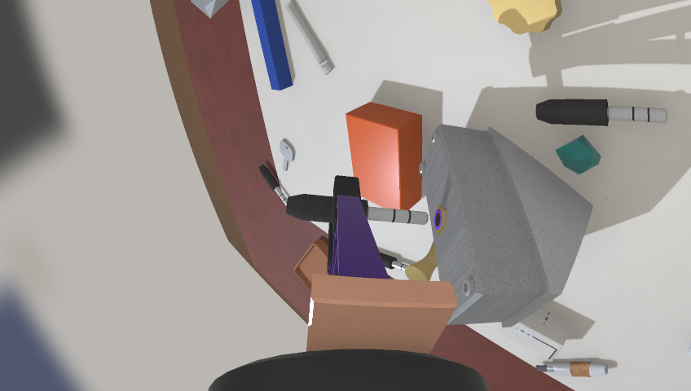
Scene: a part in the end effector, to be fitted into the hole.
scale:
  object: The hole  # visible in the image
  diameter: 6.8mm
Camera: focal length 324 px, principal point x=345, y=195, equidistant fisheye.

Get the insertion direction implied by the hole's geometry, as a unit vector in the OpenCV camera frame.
[0.99, 0.08, 0.08]
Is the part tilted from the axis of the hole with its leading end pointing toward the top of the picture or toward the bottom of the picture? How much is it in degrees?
1° down
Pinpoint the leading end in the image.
x=426, y=218
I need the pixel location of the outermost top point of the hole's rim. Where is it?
x=438, y=212
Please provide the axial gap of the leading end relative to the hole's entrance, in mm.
5.3
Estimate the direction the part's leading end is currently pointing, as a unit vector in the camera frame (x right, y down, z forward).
[0.99, 0.10, 0.08]
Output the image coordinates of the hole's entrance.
x=437, y=219
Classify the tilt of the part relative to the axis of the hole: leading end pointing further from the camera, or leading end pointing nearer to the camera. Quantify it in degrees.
0°
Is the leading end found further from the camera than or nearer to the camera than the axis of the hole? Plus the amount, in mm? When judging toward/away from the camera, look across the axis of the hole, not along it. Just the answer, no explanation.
1.3 mm further
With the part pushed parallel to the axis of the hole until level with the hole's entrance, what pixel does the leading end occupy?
x=436, y=219
